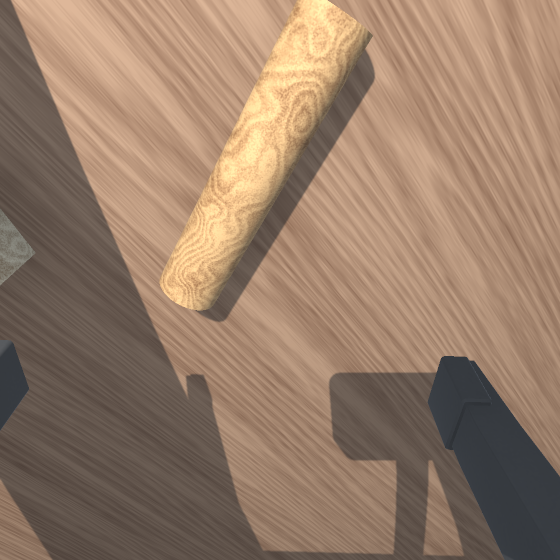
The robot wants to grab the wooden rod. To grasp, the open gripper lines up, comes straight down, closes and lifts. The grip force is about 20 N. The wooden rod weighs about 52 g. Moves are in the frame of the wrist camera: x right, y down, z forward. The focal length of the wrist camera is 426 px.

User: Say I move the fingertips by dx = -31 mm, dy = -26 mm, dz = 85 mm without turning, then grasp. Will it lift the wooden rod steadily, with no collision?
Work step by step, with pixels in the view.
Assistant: Open fingertips: (68, 272) and (300, 281)
Their height above the table: 21 mm
Way in: clear.
The fingers overlap it by 8 mm from their tips.
They meet a corner or a slope.
That's too steep for friction to hold.
Answer: No
